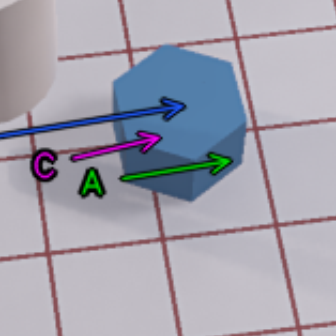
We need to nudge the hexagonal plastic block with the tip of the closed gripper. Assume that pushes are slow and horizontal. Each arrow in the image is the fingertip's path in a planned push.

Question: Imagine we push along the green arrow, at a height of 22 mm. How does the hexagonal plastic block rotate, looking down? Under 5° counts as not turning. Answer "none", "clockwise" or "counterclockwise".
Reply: counterclockwise
